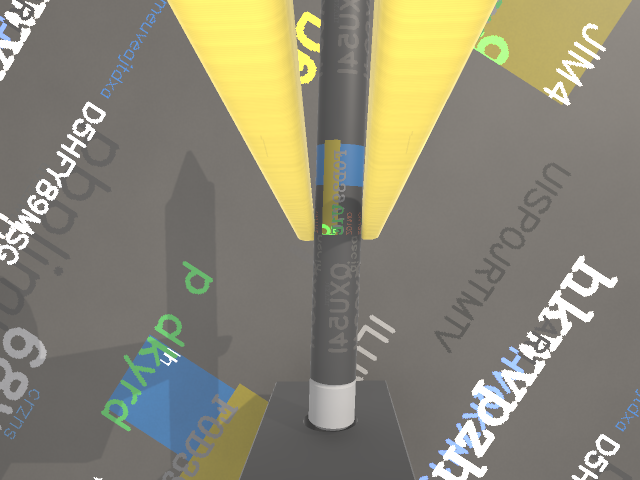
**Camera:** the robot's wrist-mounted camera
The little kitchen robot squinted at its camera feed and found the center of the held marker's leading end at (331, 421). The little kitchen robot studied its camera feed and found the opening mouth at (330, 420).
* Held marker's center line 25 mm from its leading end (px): (334, 322)
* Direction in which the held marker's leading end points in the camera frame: [-0.03, 1.00, 0.08]
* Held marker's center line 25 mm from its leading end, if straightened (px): (329, 321)
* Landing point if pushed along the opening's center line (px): (331, 430)

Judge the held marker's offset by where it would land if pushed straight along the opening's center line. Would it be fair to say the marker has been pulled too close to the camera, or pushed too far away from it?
pulled

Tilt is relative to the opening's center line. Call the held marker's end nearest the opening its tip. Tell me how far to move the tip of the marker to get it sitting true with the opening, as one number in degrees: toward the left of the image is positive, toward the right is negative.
-3°

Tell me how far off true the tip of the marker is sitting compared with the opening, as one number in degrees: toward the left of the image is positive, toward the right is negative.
3°

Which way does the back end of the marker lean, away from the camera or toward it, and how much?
Toward the camera, 2 degrees.

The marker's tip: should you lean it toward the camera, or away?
toward
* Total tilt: 4°
